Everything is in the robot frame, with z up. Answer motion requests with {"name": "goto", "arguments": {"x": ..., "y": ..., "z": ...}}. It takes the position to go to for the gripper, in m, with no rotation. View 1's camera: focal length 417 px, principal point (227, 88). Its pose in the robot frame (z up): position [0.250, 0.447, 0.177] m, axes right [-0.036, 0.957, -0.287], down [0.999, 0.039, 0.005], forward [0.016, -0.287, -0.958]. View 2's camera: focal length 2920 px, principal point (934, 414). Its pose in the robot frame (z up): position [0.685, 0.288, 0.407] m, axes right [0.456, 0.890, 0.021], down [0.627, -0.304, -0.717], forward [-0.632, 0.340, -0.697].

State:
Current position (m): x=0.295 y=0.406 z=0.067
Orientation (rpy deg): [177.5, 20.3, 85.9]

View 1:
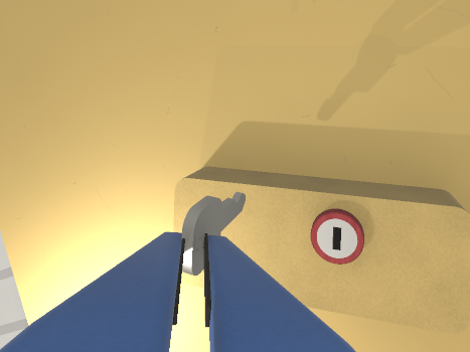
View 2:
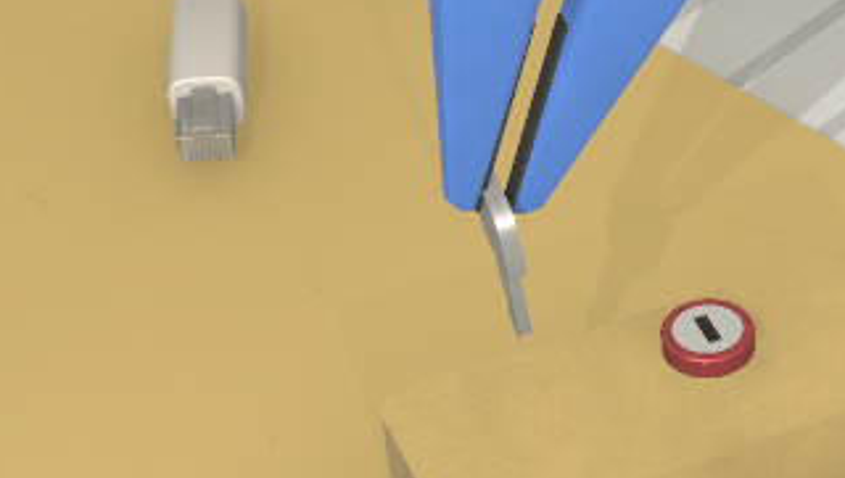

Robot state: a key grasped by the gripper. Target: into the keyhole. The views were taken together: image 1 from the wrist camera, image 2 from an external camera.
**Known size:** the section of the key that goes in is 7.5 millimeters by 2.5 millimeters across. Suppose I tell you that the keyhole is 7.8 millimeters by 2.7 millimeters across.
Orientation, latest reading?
[177.5, 20.3, 85.9]
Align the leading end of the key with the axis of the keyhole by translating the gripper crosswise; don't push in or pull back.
{"name": "goto", "arguments": {"x": 0.306, "y": 0.439, "z": 0.067}}
